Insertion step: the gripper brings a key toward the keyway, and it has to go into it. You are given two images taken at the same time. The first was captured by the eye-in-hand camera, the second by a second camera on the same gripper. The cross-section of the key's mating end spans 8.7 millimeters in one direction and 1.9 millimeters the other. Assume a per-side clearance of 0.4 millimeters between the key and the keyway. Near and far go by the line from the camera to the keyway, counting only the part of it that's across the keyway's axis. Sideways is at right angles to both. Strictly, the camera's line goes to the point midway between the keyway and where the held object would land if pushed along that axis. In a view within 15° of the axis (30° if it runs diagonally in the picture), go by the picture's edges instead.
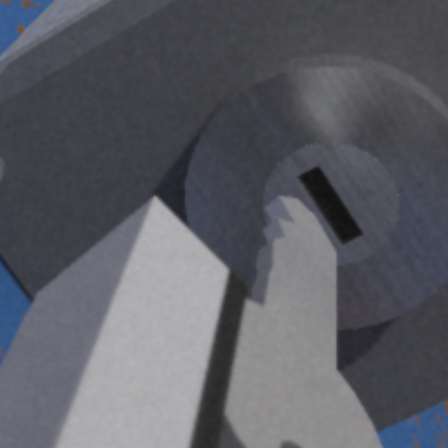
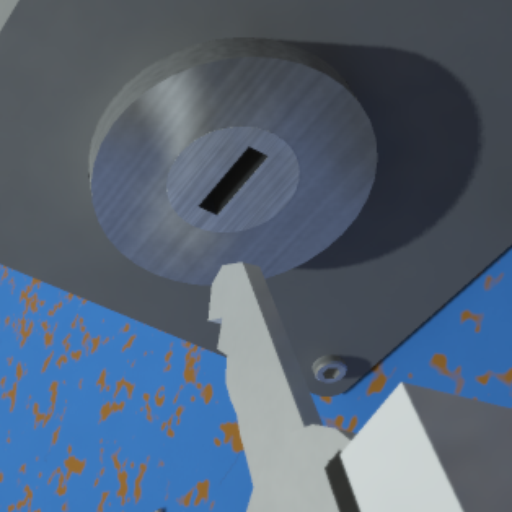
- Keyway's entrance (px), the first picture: (330, 205)
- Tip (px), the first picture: (299, 213)
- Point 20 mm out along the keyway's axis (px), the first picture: (324, 301)
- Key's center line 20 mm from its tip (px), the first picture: (292, 328)
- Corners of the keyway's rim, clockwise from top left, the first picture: (297, 176), (318, 165), (363, 234), (342, 245)
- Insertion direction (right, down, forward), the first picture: [-0.02, -0.28, 0.96]
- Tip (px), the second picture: (225, 276)
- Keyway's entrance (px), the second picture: (232, 181)
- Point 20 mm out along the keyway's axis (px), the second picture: (278, 311)
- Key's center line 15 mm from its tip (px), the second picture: (263, 387)
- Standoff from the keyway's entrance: 10.6 mm
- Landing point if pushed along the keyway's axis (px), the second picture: (206, 213)
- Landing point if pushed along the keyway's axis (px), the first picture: (305, 168)

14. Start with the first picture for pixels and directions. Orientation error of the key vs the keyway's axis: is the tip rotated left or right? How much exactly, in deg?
2° left

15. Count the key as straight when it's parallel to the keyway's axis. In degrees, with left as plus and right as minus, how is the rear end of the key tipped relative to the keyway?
-2°

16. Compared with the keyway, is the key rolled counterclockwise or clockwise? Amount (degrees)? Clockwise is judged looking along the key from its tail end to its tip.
11° counterclockwise

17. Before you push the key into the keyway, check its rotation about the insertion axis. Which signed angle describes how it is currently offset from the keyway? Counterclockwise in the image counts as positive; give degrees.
+11°

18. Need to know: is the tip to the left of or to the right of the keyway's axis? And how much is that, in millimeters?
3.1 mm left

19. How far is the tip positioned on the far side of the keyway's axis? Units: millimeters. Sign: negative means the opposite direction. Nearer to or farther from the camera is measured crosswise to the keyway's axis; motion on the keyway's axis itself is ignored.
-4.0

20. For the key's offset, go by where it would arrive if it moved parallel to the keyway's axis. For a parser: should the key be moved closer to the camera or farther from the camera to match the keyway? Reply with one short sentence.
It should be moved farther from the camera.

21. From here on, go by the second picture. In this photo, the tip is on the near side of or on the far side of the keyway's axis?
Far side

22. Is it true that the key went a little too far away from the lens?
Yes

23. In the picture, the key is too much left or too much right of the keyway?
Too much left

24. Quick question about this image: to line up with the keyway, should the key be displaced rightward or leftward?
It should be displaced rightward.
